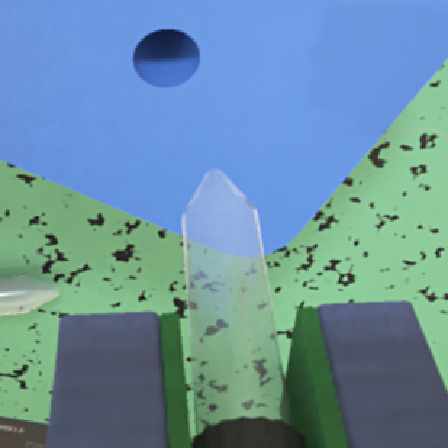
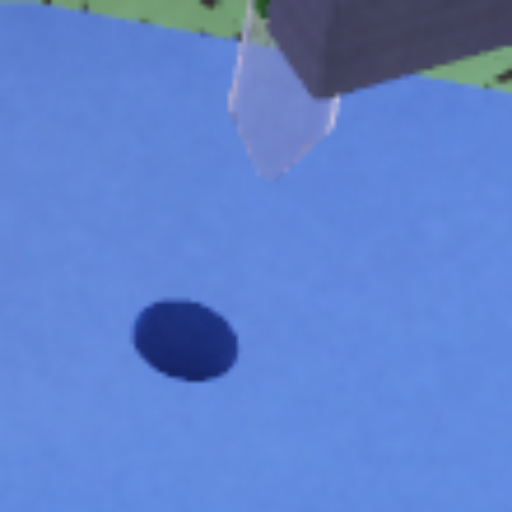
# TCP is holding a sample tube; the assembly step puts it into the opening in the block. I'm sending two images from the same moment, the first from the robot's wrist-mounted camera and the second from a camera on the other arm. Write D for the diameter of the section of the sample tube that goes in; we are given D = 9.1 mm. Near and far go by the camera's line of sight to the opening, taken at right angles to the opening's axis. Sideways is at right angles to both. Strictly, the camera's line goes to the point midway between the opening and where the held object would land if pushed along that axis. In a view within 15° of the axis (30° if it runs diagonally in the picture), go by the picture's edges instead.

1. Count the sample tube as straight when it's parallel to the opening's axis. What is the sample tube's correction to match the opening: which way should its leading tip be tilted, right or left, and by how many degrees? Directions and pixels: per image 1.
Left, 2 degrees

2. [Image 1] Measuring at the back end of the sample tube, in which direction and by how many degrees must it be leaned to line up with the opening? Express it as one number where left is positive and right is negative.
-2°

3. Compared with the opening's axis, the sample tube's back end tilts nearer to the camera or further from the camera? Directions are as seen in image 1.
Further

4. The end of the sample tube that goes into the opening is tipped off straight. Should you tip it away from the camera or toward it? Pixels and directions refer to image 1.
away

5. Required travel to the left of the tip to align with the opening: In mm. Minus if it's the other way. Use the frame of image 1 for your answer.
4

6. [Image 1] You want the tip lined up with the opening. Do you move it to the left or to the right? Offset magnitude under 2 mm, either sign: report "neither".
Left
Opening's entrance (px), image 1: [166, 58]
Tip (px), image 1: [214, 175]
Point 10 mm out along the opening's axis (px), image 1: [171, 92]
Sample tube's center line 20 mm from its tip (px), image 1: [228, 296]
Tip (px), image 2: [269, 171]
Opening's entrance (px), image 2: [185, 340]
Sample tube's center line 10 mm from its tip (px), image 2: [285, 95]
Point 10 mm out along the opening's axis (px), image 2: [205, 277]
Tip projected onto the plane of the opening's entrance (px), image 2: [202, 371]
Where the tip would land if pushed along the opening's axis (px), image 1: [192, 57]
